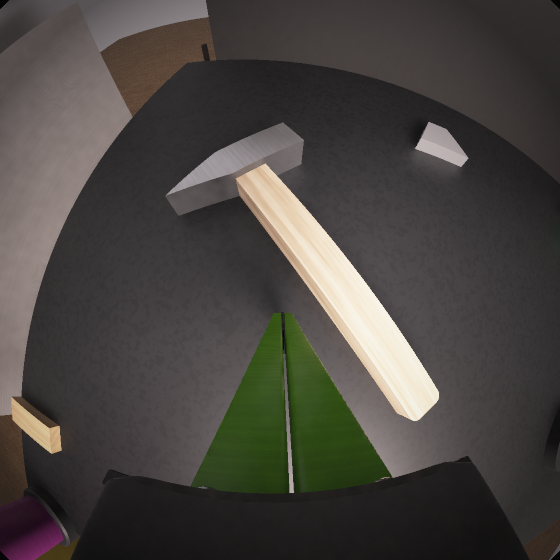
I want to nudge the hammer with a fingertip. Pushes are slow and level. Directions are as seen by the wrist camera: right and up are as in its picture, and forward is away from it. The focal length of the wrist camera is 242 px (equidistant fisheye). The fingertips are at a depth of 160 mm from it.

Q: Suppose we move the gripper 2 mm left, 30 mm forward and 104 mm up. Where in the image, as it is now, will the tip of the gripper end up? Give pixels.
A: (280, 189)

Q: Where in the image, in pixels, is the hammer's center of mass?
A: (254, 174)

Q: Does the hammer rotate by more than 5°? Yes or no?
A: Yes

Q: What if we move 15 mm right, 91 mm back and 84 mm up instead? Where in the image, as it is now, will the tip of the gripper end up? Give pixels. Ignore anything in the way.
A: (327, 119)
